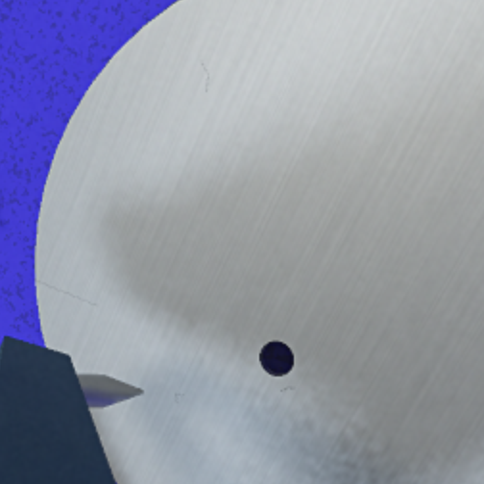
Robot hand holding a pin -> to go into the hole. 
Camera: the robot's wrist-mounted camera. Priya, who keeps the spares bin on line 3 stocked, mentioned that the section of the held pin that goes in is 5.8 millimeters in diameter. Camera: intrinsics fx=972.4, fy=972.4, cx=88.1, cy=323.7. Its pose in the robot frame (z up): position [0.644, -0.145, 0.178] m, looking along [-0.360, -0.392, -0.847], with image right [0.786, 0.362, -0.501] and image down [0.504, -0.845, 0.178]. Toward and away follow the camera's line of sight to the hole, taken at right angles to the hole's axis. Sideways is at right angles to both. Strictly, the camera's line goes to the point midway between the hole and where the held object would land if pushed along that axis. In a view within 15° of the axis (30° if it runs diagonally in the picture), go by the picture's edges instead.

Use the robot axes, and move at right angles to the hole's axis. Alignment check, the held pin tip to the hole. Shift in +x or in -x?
+x
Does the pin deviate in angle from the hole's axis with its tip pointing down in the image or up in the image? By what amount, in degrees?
Down, 23 degrees
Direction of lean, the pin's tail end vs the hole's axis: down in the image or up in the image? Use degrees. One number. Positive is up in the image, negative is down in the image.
23
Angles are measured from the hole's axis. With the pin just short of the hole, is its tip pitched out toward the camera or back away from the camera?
Out toward the camera
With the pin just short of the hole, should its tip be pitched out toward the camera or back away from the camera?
Back away from the camera
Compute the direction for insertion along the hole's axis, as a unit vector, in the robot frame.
[0.00, 0.00, -1.00]
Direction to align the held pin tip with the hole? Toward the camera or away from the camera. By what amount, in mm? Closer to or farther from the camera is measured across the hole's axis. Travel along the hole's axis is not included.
Toward, 17.1 mm
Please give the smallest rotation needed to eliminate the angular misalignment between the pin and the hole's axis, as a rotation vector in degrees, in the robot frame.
[-2, 28, 0]
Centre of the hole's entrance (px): (276, 358)
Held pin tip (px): (142, 391)
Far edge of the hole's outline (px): (262, 366)
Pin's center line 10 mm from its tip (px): (95, 390)
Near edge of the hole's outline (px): (291, 350)
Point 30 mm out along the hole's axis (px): (211, 398)
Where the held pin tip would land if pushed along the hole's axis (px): (186, 369)
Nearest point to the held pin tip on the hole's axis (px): (238, 382)
